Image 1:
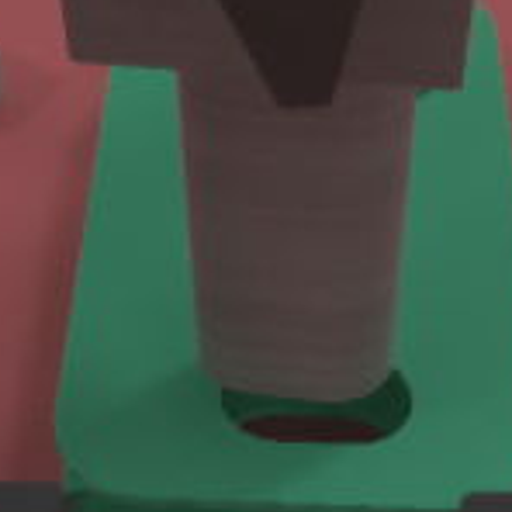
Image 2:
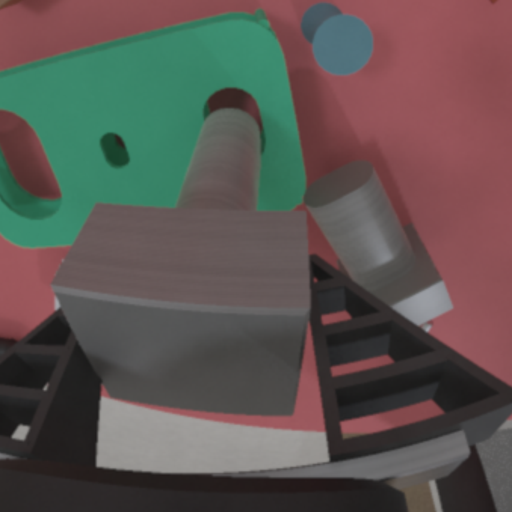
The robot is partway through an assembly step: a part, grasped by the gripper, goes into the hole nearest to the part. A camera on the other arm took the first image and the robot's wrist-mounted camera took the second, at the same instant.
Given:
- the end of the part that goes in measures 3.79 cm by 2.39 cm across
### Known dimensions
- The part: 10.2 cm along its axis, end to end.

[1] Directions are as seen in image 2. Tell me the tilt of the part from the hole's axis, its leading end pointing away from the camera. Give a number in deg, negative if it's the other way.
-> -4.3

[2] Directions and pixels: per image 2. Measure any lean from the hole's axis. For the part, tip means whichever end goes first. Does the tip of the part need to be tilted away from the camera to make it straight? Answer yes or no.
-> yes

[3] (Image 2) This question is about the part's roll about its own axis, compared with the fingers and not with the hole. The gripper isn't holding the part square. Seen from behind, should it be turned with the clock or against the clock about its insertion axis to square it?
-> It should be turned against the clock.

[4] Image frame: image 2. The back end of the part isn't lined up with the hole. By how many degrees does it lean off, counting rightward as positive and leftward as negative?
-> -4.9°

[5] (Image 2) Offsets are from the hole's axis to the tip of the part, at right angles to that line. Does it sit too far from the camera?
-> Yes.

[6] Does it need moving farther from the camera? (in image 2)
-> No.

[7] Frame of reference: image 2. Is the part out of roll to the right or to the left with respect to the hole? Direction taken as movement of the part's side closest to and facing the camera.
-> right
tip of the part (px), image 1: x=294, y=354
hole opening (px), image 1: x=316, y=395
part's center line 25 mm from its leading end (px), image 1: x=294, y=246
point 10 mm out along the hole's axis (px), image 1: x=319, y=361
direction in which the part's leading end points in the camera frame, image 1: [0.04, 0.65, 0.76]
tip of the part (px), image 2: x=231, y=148
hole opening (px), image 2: x=234, y=128
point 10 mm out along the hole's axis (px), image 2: x=234, y=138
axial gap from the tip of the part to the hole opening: 9.1 mm
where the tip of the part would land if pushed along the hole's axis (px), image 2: x=231, y=139
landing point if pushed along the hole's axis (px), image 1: x=291, y=385

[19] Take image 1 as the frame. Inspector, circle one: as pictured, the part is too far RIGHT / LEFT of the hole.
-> Left

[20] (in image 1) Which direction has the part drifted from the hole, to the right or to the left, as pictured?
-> It has drifted to the left.
